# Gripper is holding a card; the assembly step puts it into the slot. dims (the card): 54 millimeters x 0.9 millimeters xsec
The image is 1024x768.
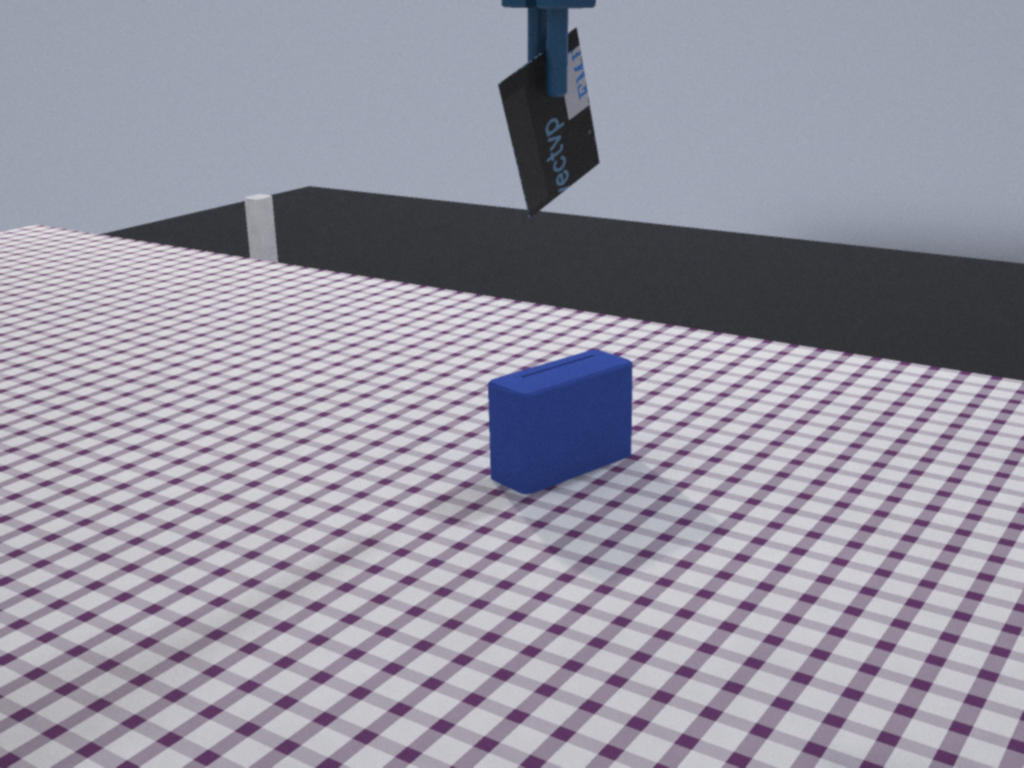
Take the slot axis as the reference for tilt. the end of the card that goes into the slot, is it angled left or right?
right

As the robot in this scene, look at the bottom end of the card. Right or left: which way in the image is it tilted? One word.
right

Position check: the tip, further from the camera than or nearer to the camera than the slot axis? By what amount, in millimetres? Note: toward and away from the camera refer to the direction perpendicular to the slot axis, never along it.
8 mm further

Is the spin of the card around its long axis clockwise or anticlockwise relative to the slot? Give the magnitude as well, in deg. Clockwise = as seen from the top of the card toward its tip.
0.0°

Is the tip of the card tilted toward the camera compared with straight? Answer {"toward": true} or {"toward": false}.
{"toward": false}
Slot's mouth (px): (558, 365)
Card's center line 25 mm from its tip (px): (557, 153)
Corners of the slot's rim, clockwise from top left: (521, 376), (591, 355), (594, 355), (523, 377)
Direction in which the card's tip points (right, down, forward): [0.19, 0.64, 0.75]
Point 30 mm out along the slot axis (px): (558, 314)
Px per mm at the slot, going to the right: 1.8
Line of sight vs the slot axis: 71.4°
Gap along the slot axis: 98 mm
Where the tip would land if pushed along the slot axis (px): (566, 361)
